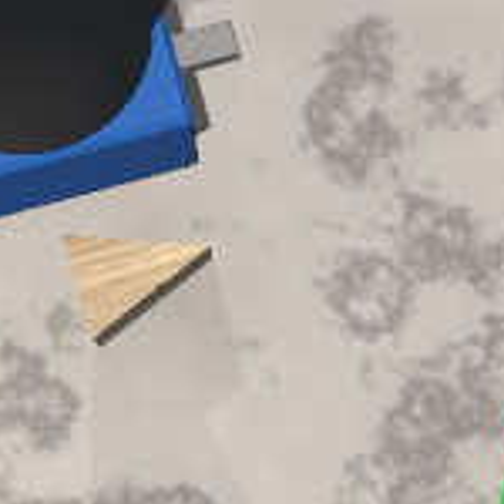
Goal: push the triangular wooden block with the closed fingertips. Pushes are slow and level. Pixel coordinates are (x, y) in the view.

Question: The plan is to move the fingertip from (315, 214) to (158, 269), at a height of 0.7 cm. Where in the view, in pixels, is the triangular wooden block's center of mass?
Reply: (124, 279)

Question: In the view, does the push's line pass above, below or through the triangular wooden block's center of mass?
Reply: Through it

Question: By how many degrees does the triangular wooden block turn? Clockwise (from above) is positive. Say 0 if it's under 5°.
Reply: 0
